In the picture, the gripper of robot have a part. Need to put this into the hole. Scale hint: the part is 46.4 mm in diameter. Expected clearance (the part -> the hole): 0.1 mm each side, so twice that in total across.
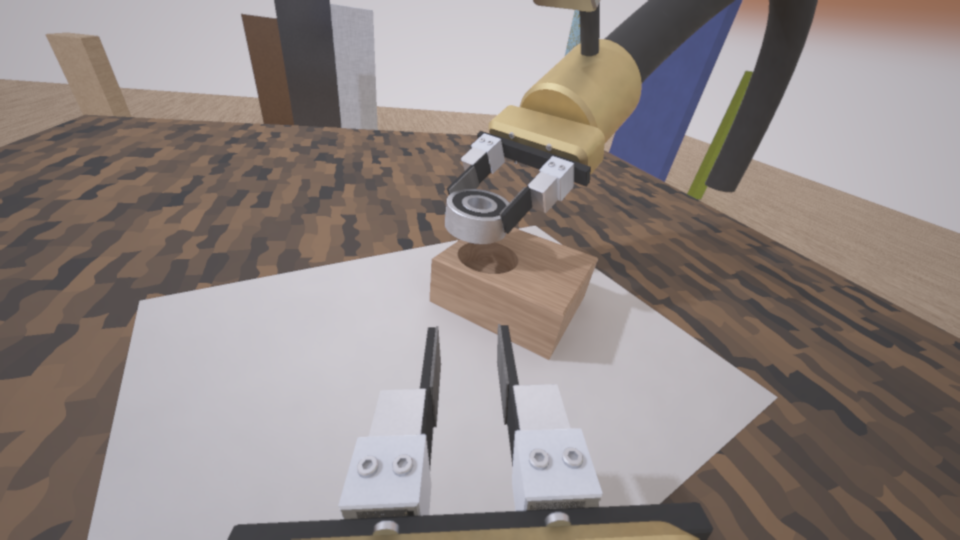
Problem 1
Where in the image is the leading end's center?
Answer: (476,226)
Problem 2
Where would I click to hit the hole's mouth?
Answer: (488,256)
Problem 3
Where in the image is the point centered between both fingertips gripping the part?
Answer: (476,211)
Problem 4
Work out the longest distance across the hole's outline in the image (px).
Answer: 61 px
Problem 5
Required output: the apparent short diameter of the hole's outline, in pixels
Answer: 32 px
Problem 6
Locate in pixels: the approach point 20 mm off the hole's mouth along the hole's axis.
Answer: (491,233)
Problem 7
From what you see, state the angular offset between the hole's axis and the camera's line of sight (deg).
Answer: 59°
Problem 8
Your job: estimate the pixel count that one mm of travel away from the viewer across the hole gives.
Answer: 0.7
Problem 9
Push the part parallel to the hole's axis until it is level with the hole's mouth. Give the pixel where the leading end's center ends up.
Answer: (472,249)
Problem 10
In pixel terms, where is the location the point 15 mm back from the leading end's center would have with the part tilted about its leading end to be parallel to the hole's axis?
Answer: (478,207)
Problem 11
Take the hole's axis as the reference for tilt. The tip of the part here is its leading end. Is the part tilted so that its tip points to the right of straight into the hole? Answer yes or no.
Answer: no
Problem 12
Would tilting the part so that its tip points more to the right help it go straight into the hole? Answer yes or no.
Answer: yes
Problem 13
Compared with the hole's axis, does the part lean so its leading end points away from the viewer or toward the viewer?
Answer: Away
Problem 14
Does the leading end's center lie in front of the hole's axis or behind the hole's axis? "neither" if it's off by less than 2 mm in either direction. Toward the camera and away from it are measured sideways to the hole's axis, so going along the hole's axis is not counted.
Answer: Behind
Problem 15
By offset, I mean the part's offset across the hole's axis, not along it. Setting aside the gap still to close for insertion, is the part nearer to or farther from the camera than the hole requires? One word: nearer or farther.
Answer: farther
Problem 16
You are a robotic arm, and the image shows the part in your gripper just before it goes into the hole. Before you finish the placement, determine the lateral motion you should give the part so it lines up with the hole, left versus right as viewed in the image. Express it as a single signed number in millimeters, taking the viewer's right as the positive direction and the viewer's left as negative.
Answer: +12.2 mm
